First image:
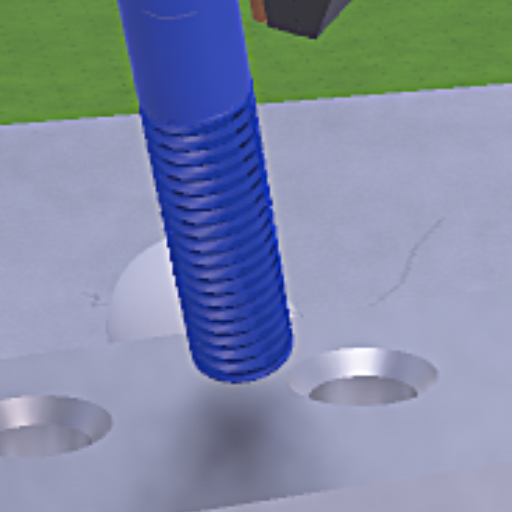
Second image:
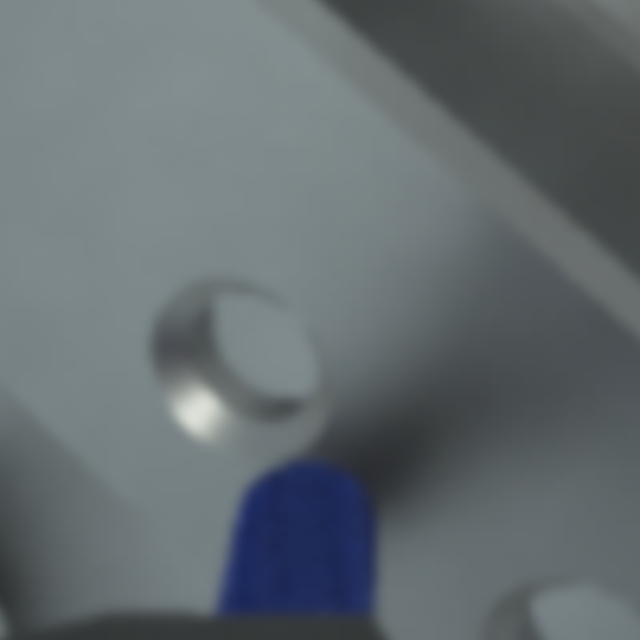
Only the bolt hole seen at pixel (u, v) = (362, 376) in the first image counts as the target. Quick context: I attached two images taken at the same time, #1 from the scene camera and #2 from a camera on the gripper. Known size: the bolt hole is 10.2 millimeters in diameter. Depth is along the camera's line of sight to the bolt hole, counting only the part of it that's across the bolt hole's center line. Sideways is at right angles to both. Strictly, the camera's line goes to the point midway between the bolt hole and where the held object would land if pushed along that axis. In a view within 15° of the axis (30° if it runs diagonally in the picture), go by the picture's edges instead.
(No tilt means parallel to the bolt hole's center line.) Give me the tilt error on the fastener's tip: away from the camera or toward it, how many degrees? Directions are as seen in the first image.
Away from the camera, 21°

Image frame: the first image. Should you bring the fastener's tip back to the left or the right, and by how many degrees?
The left, 6°

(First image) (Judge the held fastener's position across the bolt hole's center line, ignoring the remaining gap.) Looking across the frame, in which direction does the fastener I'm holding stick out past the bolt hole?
To the left.

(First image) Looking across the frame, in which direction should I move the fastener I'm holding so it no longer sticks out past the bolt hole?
To the right.

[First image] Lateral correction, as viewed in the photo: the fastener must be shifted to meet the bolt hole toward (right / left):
Right
